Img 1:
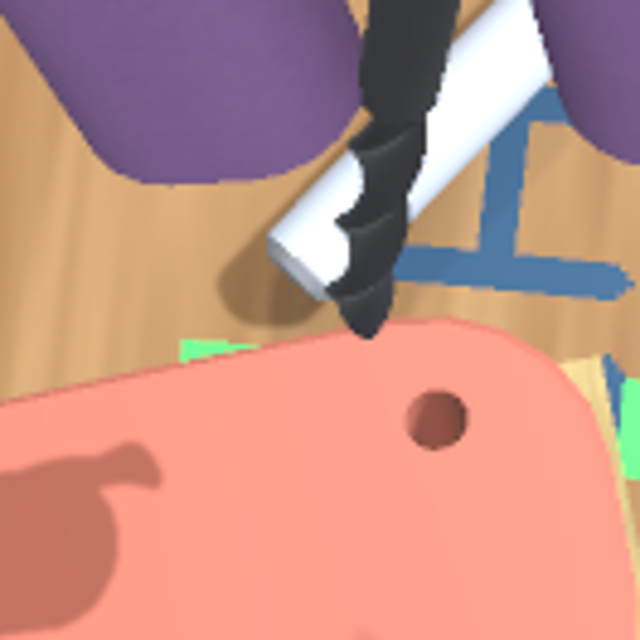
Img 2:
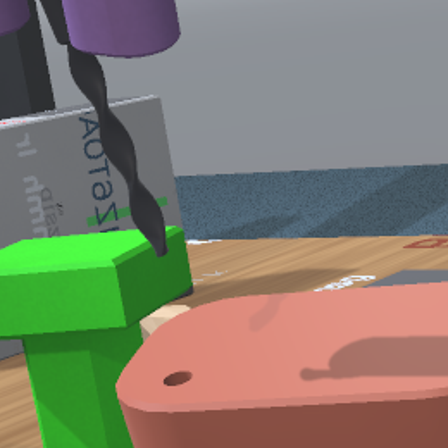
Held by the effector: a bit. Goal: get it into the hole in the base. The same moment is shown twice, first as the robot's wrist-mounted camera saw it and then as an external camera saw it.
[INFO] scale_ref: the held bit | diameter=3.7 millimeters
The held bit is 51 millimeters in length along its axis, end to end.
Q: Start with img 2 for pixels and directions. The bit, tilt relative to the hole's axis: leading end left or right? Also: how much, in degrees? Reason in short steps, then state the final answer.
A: Leading end at (162, 252)
30 mm back along its center line: (66, 23)
If it were straight, that would be at (94, 20)
The difference has a component of 27.4 px left
At about 8.61 px/mm, that's 27.4 / 8.61 = 3.2 mm
Its rear end leans asin(3.2 / 30) = 6° that way, so its leading end points right
So: Right, 6 degrees

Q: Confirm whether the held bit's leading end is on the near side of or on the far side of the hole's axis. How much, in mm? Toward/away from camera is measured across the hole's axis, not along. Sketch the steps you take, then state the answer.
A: Img 2: leading end at (162, 252), hole at (177, 378)
Img 1: leading end at (355, 311), hole at (436, 419)
Let g be the gap along the axis, d the offset away from img 2's camera, and s the offset to the right in img 2
s ≈ 2.7 mm
In img 2 it looks 15.7 mm out along the axis: 0.9 g + 0.43 d = 15.7
In img 1 it looks 6.8 mm out along the axis: 0.36 g - 0.84 d - 0.41 s = 6.8
Solving: g = 18.2 mm, d = -1.6 mm
So: Near side, 1.6 mm

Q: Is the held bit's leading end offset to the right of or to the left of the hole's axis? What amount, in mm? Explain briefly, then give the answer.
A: Leading end at (162, 252), hole at (177, 378)
Gap along the axis ≈ 18.2 mm
Pushed straight in, it lands at (199, 377)
Its miss has a component of 20.9 px right
Scale that way ≈ 7.72 px/mm
Offset = 20.9 / 7.72 = 2.7 mm
So: Right, 2.7 mm

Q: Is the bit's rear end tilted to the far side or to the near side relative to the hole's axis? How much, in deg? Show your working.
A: If it were straight, the bit would be seen about 69° from end-on
It's seen about 76° from end-on
Its rear end leans 76 - 69 = 7° to the far side, so its leading end points to the near side
So: Far side, 7 degrees
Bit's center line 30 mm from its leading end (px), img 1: (401, 69)
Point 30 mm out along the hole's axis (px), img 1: (394, 210)
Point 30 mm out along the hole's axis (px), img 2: (113, 166)
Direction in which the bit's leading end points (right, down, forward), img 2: [0.30, 0.87, 0.39]
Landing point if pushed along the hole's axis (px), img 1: (385, 427)
